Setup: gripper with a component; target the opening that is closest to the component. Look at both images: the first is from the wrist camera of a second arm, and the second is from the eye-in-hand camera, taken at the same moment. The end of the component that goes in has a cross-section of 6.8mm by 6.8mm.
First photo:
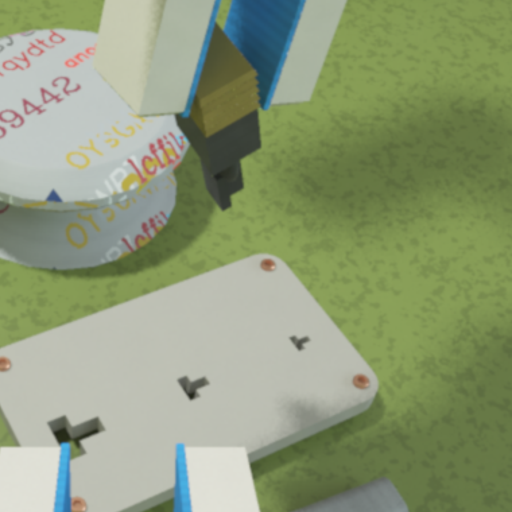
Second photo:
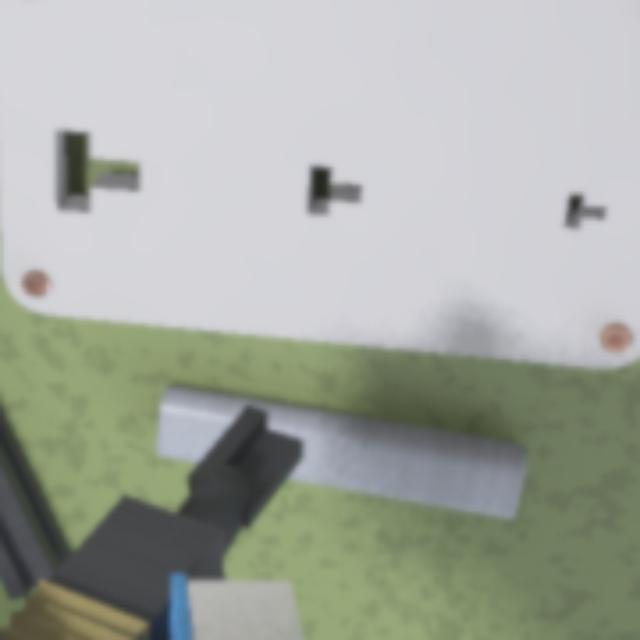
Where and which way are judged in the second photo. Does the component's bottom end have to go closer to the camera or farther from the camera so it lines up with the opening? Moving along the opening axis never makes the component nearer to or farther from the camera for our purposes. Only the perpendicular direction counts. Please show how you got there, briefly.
The second photo: tip at (276, 438), opening at (334, 192)
The first photo: tip at (228, 193), opening at (195, 384)
Let g be the gap along the axis, d the offset away from the second photo's camera, and s the offset to the right in the second photo
s ≈ -0.3 mm
In the second photo it looks 26.2 mm out along the axis: 0.39 g + 0.92 d = 26.2
In the first photo it looks 41.0 mm out along the axis: 0.58 g - 0.7 d + 0.42 s = 41.0
Solving: g = 69.6 mm, d = -1.0 mm
Answer: Farther

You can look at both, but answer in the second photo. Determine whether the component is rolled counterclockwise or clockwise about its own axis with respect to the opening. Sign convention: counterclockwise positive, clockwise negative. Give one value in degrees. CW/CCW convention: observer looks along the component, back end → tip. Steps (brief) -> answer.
Across its tip, its midline runs from (247, 428) to (306, 447)
Matched to the opening, that would run from (247, 428) to (306, 447)
So it's rolled about 0°
Answer: 0

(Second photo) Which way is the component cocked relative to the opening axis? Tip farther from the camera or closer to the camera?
Closer

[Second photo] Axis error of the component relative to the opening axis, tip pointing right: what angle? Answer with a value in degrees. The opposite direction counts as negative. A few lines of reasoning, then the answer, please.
Tip at (276, 438)
30 mm back along its center line: (130, 621)
If it were straight, that would be at (236, 614)
The difference has a component of 103.3 px left
At about 11.13 px/mm, that's 103.3 / 11.13 = 9.3 mm
Its back end leans asin(9.3 / 30) = 18° that way, so its tip points right
Answer: 18
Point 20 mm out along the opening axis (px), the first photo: (204, 339)
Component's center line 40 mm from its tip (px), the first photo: (208, 77)
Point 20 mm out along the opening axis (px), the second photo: (321, 251)
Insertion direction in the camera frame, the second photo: [0.22, -0.48, 0.85]
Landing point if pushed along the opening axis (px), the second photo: (334, 183)
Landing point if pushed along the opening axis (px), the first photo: (192, 381)

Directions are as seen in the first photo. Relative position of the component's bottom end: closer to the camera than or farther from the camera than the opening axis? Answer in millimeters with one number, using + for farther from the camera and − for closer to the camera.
1.1

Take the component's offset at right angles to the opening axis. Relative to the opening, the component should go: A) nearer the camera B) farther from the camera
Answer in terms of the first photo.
A

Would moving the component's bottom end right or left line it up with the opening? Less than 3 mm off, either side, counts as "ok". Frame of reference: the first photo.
ok
